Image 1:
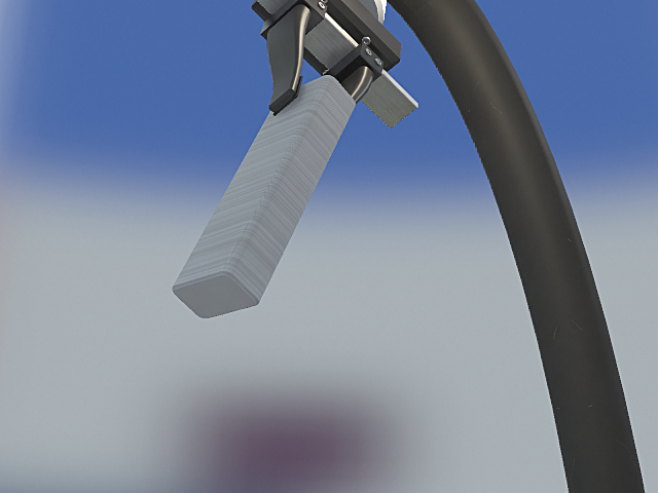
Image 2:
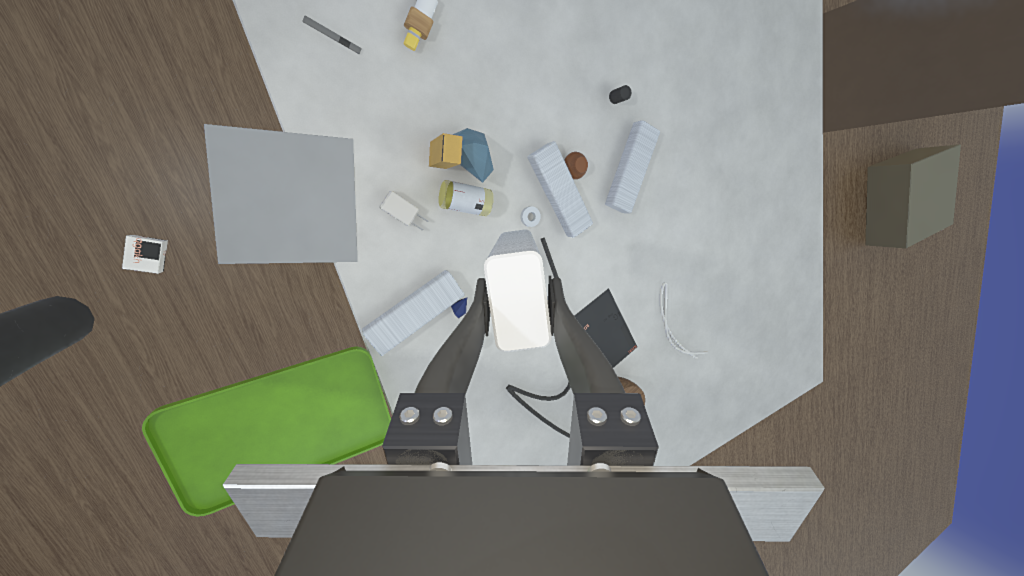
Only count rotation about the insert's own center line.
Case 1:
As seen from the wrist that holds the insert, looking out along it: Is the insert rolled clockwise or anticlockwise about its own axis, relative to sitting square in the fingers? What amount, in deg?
anticlockwise, 7°

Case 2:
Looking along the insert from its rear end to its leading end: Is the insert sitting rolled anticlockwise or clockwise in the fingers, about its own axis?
anticlockwise
